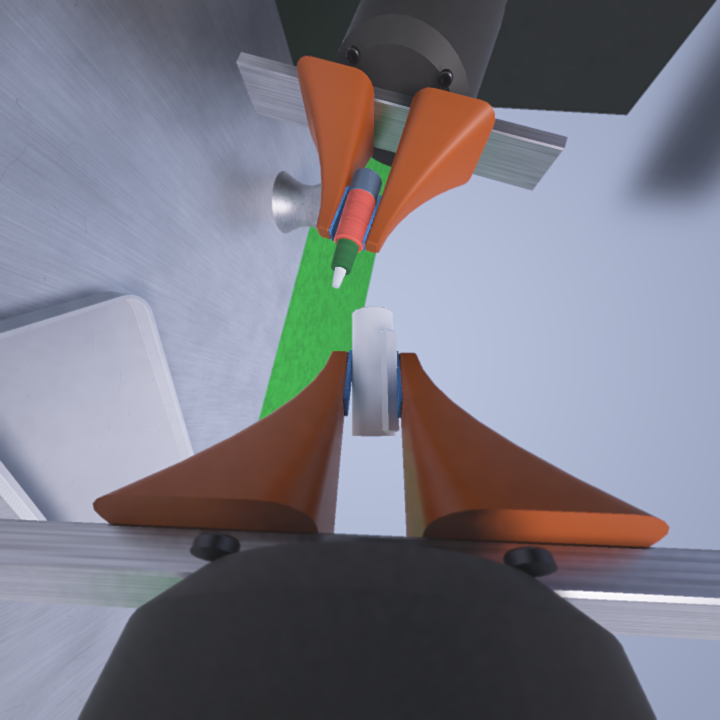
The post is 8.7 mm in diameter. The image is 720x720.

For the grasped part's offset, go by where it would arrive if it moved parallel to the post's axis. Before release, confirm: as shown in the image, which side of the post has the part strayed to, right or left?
Right

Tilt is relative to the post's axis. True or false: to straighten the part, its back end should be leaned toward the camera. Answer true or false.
false

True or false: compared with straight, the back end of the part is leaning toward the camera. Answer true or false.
true

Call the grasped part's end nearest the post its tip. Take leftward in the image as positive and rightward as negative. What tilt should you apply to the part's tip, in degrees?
-15°

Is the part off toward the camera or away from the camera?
toward the camera

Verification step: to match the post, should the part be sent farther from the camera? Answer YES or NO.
YES

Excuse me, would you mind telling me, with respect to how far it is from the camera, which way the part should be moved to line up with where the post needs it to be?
Farther from the camera
